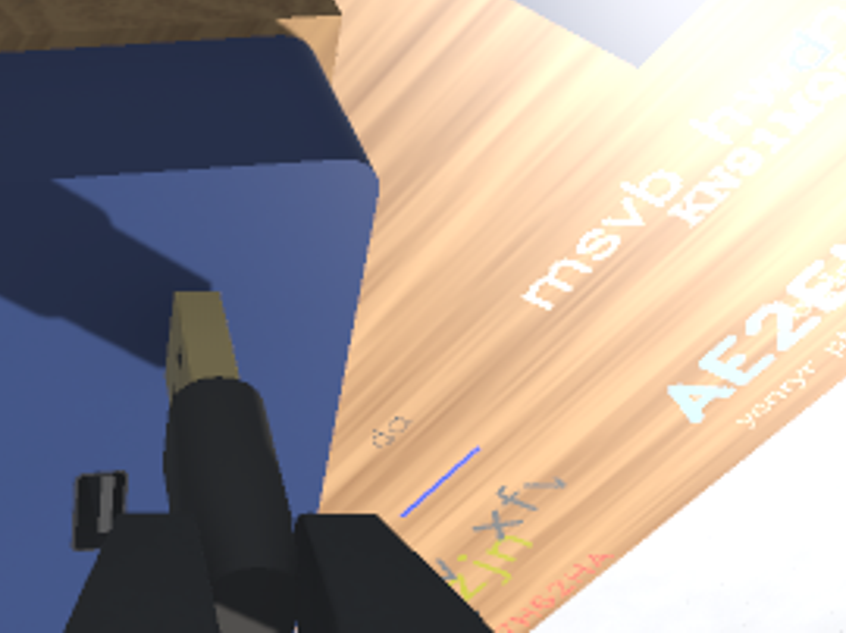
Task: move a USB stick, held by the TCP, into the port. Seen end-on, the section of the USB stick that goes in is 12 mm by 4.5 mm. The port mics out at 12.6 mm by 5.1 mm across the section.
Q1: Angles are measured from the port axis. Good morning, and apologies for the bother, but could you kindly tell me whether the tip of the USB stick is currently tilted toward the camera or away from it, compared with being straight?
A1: Away

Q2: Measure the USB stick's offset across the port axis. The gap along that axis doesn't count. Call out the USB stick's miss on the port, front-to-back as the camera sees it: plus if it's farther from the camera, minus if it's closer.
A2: -25.2 mm

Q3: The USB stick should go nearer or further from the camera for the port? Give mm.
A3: Further, 25.2 mm.

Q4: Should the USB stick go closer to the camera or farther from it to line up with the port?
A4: Farther

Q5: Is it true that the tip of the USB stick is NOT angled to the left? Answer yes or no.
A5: yes

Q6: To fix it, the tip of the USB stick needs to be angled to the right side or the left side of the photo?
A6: It needs to be angled to the left side.

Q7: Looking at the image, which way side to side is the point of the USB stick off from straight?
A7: Right

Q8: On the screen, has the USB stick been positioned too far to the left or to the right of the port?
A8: It has been positioned too far to the right.
